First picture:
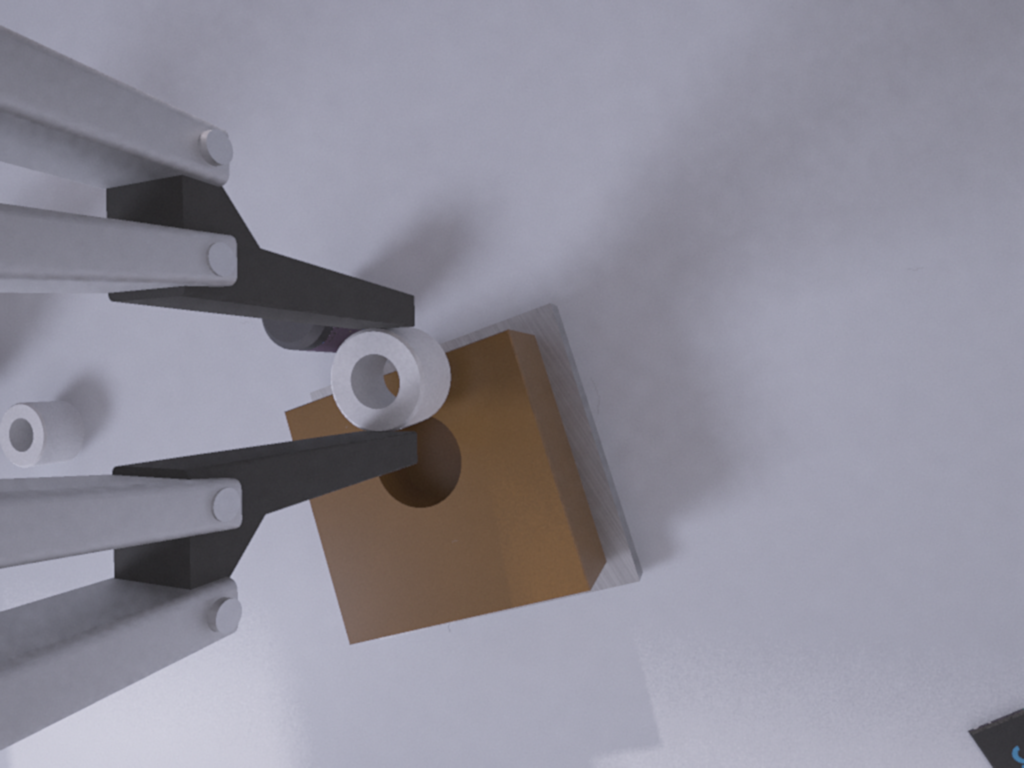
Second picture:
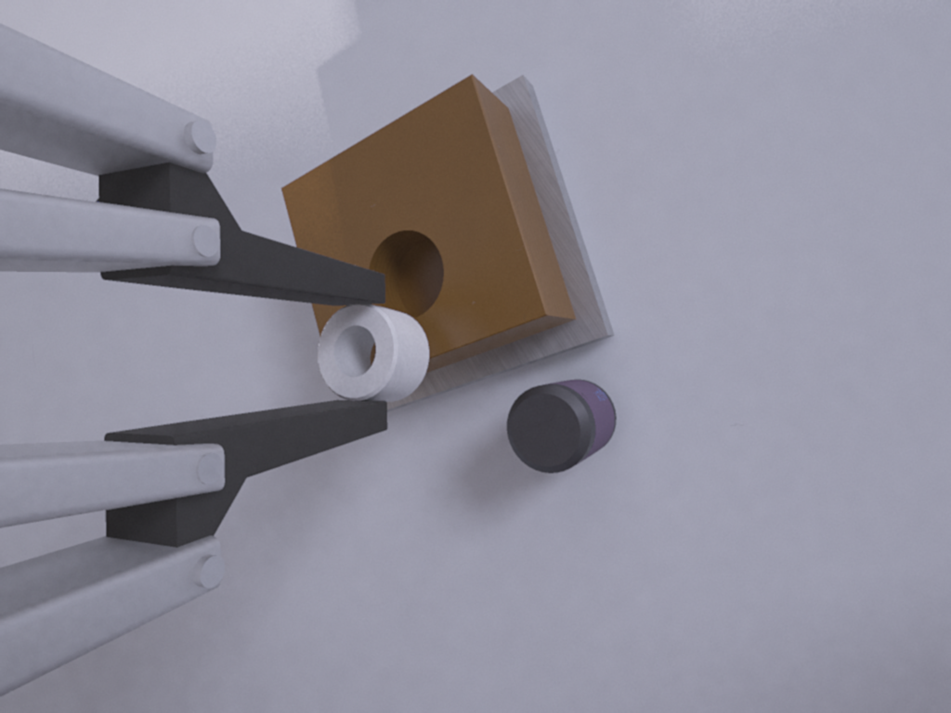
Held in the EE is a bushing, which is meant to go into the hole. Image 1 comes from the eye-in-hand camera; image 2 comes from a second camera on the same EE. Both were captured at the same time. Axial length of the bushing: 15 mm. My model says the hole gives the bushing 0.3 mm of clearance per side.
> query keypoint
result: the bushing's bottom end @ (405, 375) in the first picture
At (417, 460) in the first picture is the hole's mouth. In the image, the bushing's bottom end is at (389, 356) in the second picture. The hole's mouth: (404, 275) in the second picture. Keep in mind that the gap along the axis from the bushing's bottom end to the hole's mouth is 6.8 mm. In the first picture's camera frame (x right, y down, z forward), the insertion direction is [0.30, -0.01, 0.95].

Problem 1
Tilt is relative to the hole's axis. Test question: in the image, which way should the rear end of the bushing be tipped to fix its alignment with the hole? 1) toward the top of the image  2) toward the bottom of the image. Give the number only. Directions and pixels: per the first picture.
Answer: 1

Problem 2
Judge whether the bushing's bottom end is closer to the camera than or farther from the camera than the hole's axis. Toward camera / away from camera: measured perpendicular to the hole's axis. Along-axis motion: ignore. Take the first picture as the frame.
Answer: Closer

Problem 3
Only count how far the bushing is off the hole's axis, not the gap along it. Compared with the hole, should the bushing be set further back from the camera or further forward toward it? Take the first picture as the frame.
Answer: Further back

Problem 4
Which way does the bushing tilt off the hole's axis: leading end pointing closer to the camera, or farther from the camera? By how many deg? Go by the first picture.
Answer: Closer, 1 degree
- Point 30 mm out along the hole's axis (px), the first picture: (352, 479)
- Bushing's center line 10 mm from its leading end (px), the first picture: (385, 379)
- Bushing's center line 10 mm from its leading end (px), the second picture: (366, 352)
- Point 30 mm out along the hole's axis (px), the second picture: (330, 260)
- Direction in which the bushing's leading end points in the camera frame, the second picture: [0.43, 0.08, 0.90]
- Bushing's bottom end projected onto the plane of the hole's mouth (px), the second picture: (404, 356)
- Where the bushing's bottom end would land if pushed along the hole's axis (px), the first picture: (418, 375)

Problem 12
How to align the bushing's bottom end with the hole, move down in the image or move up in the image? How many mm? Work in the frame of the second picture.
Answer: Up, 21.5 mm

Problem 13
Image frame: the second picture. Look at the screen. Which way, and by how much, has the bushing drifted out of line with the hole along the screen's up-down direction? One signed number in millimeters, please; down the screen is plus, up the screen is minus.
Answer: +21.5 mm
